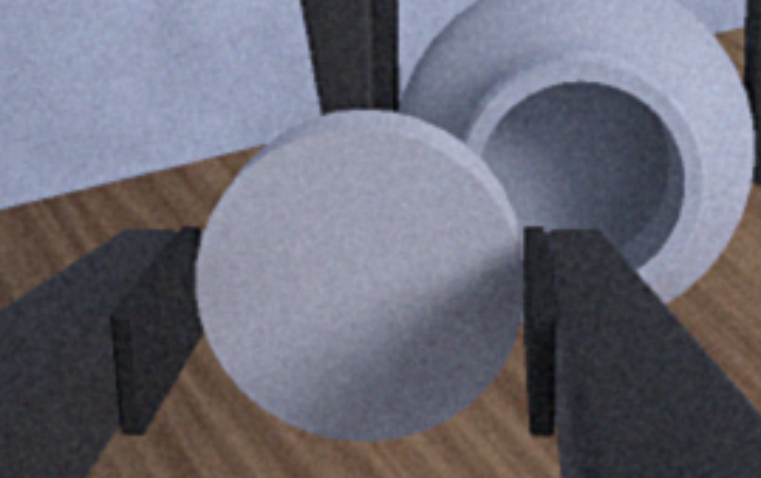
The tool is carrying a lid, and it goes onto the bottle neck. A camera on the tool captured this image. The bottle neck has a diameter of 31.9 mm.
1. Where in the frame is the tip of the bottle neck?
(580,185)
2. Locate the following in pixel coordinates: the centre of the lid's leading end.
(368,261)
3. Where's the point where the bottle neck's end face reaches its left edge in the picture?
(458,185)
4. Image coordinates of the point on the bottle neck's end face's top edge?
(582,63)
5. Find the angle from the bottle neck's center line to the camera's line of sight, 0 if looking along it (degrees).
8.5°
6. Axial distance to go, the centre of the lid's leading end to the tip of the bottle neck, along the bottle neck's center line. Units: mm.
Hard to tell when looking along the axis: about 5 to 23 mm. A side view would help.
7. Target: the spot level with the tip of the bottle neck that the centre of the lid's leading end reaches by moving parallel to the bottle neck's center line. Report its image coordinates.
(375,249)
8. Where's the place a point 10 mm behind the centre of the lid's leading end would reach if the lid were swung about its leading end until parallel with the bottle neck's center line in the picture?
(358,278)
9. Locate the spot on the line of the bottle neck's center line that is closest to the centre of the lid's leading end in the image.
(582,194)
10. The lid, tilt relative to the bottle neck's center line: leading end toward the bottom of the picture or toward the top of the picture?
up
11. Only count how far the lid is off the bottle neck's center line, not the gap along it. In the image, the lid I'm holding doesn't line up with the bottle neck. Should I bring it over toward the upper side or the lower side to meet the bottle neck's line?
upper
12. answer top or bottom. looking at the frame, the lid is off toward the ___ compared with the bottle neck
bottom
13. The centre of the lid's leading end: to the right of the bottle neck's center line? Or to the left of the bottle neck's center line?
left
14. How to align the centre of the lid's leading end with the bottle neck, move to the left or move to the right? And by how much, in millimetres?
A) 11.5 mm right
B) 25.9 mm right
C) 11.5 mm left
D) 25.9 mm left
B
